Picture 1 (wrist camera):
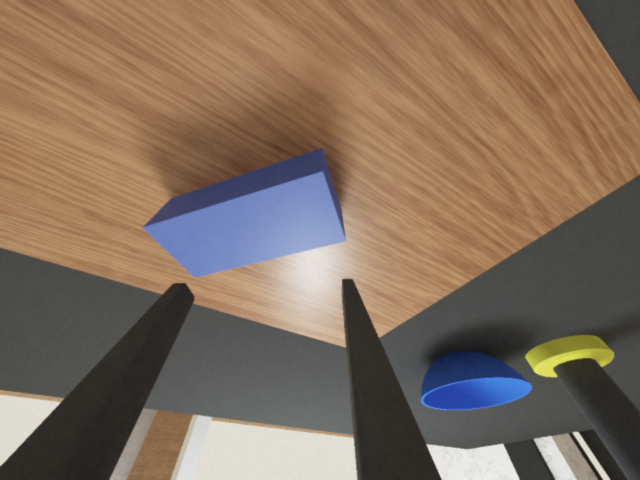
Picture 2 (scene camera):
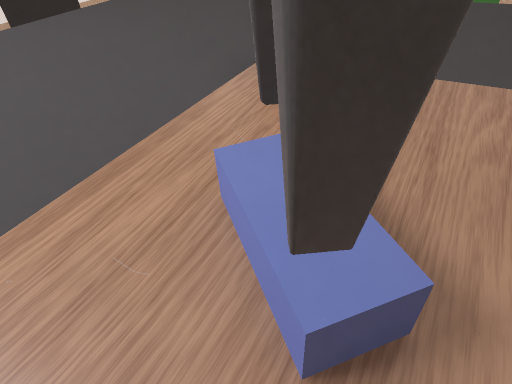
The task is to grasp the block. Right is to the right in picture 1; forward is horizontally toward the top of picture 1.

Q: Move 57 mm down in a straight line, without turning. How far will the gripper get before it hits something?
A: About 38 mm
